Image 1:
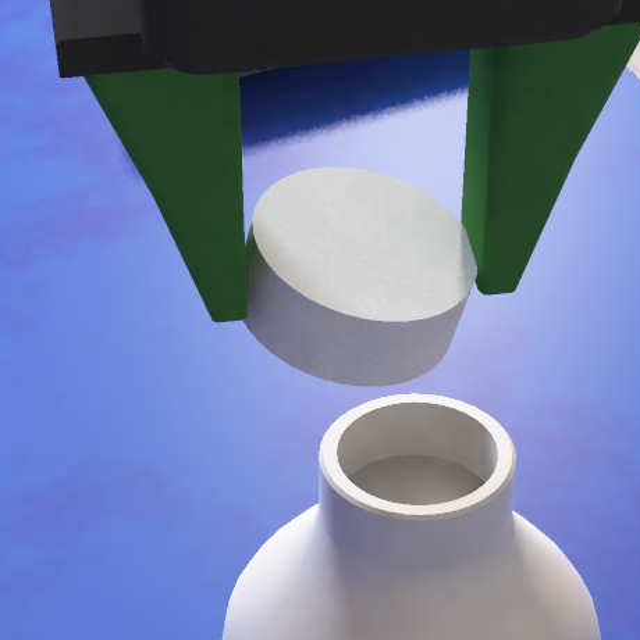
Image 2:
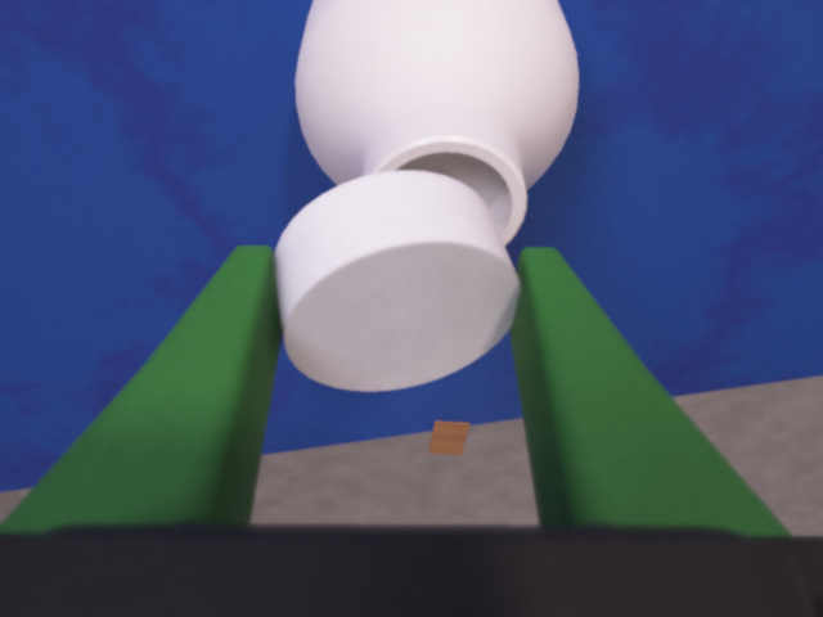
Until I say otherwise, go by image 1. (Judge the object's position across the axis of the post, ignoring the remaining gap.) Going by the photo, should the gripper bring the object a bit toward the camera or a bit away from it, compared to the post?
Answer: A bit toward the camera, 7 mm.

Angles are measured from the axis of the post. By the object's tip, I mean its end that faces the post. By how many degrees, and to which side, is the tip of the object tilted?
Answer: 14° to the left

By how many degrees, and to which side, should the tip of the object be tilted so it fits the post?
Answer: 14° to the right

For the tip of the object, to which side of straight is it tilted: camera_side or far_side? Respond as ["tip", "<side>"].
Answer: ["tip", "far_side"]

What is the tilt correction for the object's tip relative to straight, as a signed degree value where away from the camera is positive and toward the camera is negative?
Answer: -5°

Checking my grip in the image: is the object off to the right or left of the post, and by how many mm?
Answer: Left, 13 mm

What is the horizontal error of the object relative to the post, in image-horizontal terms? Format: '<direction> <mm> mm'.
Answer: left 13 mm
